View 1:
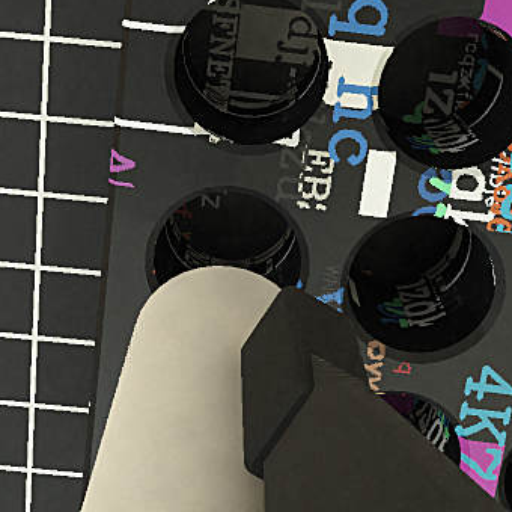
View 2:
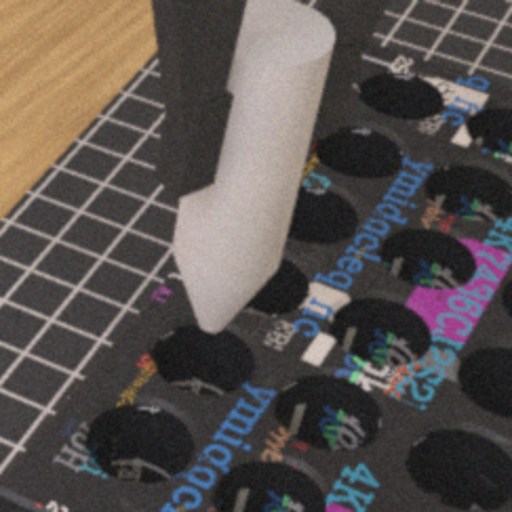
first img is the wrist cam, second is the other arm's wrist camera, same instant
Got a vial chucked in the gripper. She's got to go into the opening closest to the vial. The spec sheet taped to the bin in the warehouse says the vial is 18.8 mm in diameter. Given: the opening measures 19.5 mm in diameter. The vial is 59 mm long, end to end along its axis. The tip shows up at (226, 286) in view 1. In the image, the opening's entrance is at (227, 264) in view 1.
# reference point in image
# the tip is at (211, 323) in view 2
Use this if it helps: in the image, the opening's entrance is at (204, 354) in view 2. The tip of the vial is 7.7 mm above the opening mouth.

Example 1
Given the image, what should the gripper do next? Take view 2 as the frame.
It's lined up and straight, so push it straight in.
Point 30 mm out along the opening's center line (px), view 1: (217, 374)
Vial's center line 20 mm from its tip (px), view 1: (219, 362)
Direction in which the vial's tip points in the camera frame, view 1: [0.03, -0.26, 0.97]
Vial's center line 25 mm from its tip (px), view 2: (234, 213)
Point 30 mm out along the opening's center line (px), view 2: (230, 227)
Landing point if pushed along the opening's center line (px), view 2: (205, 354)
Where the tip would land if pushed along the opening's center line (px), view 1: (228, 263)
